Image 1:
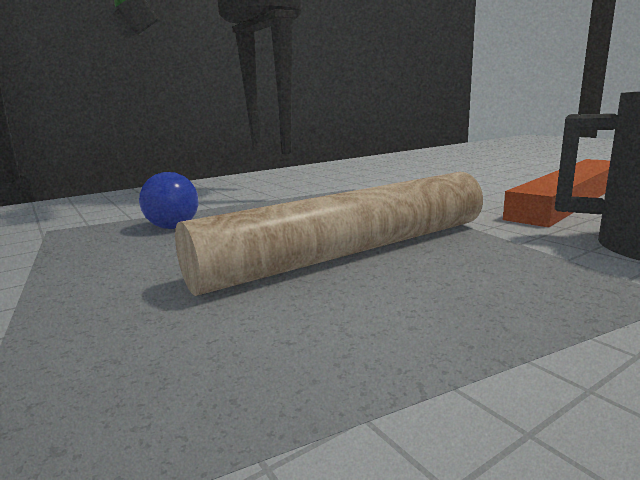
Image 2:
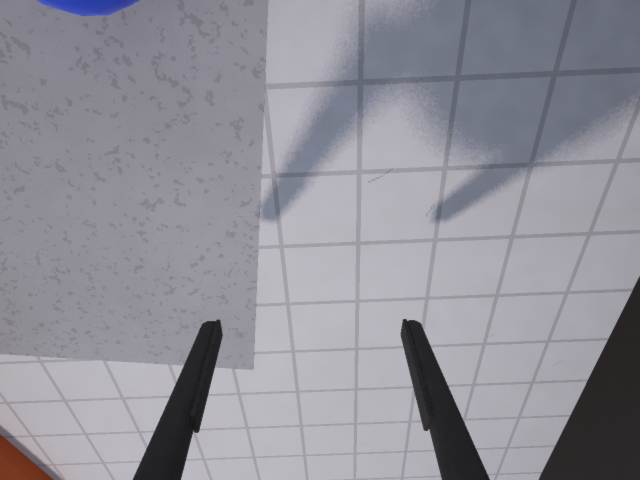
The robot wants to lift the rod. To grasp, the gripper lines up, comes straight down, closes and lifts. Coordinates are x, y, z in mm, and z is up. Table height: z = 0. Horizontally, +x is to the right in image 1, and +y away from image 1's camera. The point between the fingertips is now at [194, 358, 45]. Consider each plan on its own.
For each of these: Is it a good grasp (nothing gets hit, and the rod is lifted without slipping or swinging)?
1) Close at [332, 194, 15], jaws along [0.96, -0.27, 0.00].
No
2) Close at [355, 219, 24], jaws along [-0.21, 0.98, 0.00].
No
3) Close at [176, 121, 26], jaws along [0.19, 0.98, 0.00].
No
